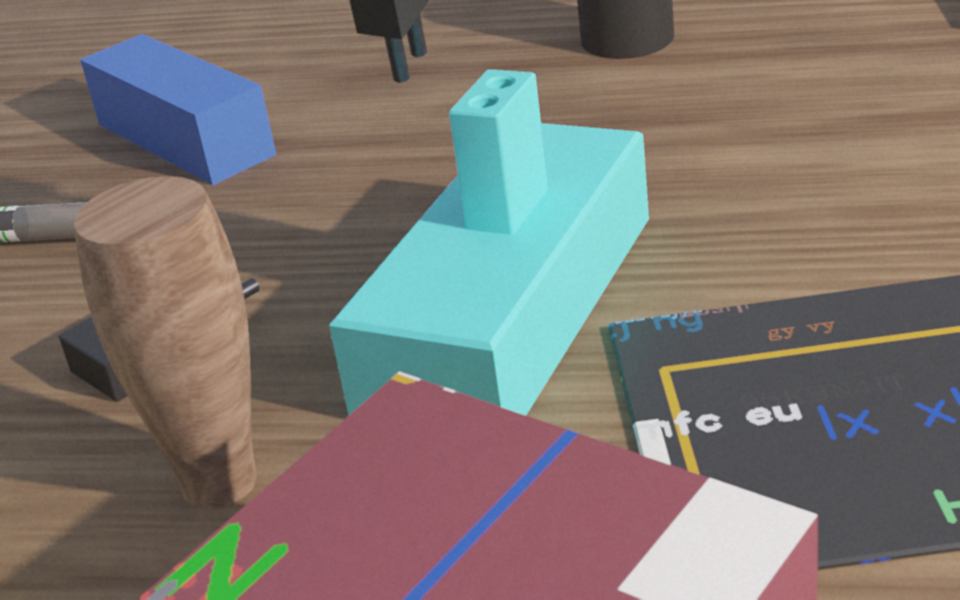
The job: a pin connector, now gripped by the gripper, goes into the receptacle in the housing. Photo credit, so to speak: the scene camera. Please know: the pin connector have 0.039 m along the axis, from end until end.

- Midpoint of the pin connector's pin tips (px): [410, 64]
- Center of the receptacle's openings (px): [492, 91]
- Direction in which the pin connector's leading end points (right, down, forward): [0.13, 0.70, 0.70]
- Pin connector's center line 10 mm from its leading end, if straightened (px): [402, 14]
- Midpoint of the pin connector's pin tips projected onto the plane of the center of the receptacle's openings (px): [413, 82]
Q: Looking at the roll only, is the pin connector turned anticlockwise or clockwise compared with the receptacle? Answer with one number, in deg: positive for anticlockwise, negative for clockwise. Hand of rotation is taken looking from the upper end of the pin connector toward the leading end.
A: 0.0
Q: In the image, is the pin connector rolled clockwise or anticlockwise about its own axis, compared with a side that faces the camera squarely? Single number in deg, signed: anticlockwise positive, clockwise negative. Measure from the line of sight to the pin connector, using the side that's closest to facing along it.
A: -30.9
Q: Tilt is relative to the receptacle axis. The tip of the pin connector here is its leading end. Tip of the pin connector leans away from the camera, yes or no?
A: Yes
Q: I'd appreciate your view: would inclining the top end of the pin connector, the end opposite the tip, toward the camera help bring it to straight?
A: No
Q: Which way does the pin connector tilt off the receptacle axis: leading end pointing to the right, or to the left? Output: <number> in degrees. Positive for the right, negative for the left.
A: +1.7
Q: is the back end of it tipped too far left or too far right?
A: left
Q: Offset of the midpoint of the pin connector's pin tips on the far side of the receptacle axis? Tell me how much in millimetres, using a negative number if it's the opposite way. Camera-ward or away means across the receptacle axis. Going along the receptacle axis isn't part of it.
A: +8.9
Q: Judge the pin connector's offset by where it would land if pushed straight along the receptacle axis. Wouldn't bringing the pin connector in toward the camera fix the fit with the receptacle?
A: Yes
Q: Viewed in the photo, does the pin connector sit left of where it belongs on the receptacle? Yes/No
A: Yes
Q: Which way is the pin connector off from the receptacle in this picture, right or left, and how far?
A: Left, 14.2 mm
